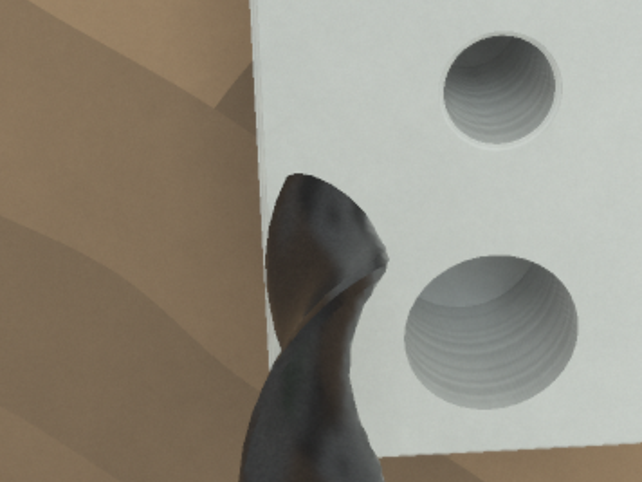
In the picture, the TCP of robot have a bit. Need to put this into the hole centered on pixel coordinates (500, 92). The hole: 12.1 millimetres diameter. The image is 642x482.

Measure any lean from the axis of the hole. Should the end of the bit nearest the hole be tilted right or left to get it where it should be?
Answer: left

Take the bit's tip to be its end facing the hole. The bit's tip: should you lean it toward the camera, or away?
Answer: away

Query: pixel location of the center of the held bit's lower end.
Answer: [330, 212]

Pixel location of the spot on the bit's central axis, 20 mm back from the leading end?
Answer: [321, 353]

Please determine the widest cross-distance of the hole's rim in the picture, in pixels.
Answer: 114

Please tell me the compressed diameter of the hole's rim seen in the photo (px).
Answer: 106

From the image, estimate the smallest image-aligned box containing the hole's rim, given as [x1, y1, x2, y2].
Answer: [444, 37, 556, 146]

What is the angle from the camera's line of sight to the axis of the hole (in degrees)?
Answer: 22

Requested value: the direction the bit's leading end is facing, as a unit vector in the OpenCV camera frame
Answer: [-0.03, -0.68, 0.73]

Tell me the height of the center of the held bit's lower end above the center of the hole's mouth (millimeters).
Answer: 21

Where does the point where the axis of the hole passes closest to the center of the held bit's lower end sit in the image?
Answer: [534, 170]

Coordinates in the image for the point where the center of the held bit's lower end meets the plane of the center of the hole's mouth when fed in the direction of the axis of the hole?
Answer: [320, 129]
